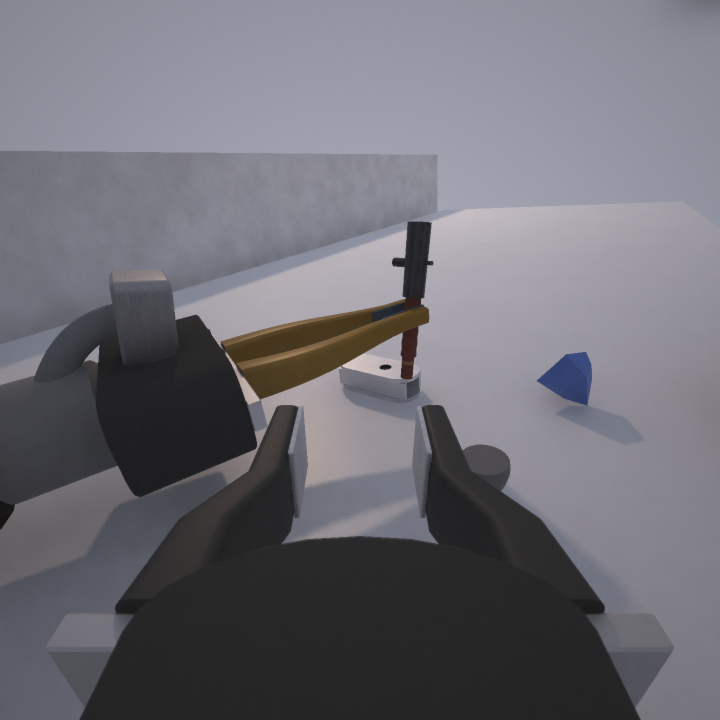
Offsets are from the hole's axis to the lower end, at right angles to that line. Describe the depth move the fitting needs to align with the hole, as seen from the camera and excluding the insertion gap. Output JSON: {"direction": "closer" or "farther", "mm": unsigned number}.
{"direction": "farther", "mm": 21.1}
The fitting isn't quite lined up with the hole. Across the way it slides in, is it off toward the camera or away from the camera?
toward
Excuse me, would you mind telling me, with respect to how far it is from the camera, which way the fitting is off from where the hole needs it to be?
Too near the camera
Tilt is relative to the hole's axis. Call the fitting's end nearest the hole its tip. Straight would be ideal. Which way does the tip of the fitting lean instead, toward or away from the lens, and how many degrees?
Toward the lens, 8.6°
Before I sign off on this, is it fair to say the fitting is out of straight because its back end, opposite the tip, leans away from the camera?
Yes
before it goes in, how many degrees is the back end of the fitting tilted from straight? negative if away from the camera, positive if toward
-8.6°
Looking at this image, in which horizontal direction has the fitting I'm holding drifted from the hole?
To the right.
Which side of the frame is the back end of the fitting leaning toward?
Right
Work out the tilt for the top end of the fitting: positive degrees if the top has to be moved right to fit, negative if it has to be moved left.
-6.6°
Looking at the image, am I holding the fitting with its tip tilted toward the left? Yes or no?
Yes
